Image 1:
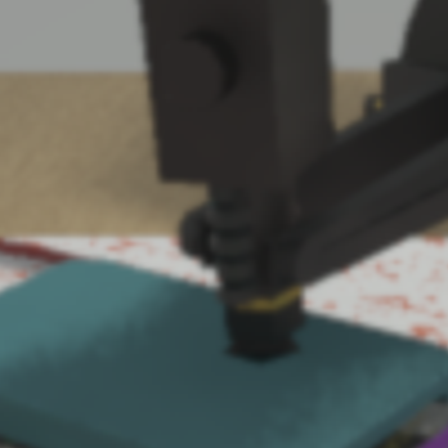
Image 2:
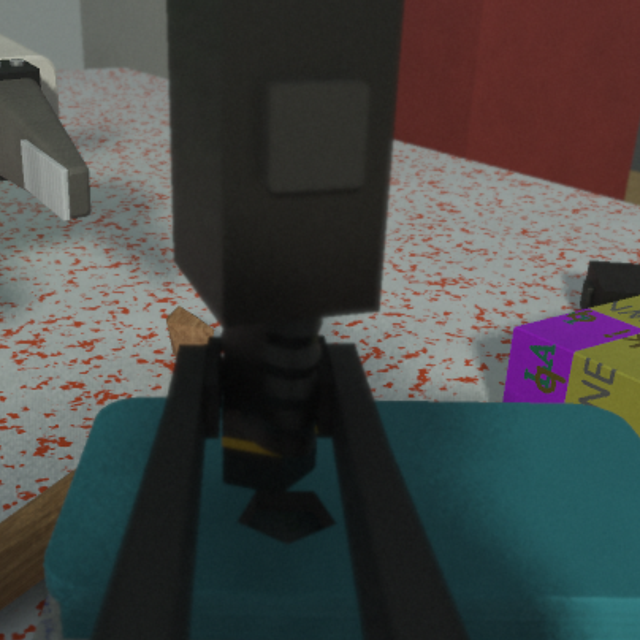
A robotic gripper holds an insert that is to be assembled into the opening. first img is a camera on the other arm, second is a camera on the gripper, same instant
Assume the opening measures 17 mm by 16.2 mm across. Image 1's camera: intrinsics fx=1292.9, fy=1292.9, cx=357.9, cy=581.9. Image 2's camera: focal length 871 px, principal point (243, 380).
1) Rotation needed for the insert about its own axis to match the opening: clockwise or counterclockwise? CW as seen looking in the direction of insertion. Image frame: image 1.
clockwise
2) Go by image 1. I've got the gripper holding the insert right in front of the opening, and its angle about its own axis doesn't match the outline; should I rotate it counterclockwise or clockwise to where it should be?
Rotate it 18° clockwise.
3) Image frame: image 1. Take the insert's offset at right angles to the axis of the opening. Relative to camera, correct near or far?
Far
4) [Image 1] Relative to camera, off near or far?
Near
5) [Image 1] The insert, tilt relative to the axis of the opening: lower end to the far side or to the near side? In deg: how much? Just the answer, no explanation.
0 deg
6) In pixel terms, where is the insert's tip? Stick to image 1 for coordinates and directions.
(263, 328)
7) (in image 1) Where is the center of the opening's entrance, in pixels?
(262, 346)
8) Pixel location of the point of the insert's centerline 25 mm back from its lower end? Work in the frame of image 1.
(253, 207)
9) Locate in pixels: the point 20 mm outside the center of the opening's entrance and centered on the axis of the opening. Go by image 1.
(255, 254)
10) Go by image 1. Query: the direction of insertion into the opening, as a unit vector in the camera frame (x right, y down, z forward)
[0.03, 0.82, 0.57]
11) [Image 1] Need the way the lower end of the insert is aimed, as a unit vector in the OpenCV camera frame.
[0.03, 0.82, 0.57]
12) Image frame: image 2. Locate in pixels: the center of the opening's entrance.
(286, 513)
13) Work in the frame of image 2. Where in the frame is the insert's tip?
(264, 469)
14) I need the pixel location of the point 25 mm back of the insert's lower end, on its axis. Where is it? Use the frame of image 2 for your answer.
(267, 336)
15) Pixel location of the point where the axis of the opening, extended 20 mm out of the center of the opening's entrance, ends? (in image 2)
(289, 411)
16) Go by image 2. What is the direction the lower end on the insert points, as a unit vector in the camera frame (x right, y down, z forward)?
[-0.01, 0.90, 0.43]
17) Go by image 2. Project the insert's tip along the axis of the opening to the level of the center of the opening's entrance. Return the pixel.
(264, 500)
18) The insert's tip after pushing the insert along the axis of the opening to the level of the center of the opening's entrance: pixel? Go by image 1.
(265, 357)
